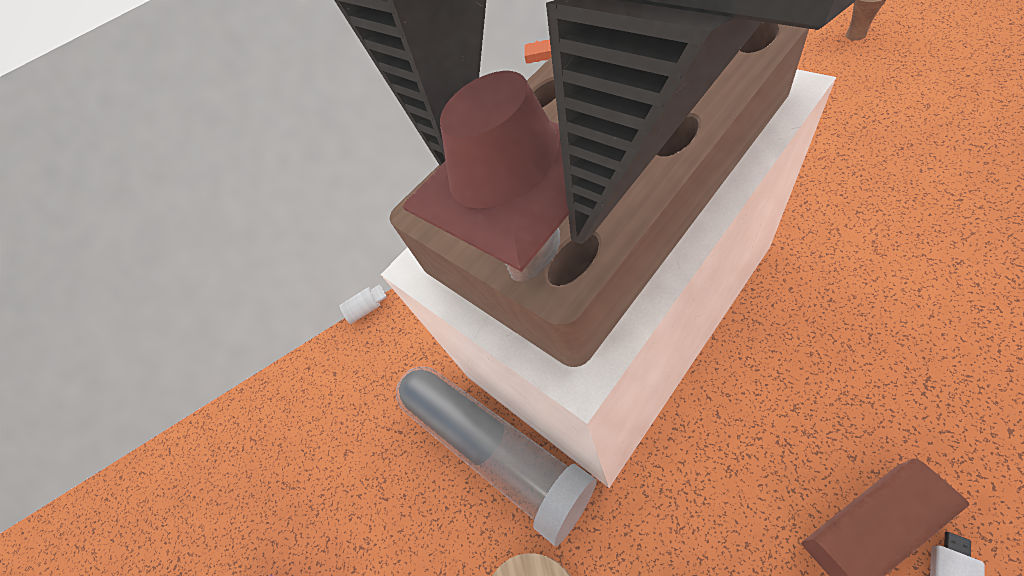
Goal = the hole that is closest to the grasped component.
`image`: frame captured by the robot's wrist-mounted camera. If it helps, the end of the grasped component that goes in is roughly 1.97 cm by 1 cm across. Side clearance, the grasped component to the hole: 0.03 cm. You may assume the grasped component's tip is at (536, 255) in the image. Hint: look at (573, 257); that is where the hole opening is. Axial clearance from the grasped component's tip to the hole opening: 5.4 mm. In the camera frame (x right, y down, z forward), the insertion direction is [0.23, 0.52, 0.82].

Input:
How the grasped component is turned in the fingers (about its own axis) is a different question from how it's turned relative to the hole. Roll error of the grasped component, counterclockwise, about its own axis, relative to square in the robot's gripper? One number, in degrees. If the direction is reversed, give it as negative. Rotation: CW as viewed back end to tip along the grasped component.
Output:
0
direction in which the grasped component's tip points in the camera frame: [0.24, 0.52, 0.82]
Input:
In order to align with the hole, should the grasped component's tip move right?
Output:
yes
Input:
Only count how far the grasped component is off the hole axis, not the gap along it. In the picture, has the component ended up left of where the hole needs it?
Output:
Yes
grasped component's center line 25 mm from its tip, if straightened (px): (516, 193)
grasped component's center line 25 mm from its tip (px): (514, 194)
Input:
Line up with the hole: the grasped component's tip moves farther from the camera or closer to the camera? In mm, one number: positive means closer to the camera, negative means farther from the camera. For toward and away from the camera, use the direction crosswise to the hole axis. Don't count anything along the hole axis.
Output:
0
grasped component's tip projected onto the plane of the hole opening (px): (539, 266)
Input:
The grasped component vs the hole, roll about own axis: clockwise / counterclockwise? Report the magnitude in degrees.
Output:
2° counterclockwise
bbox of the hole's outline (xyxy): [547, 232, 598, 284]
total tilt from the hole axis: 1°
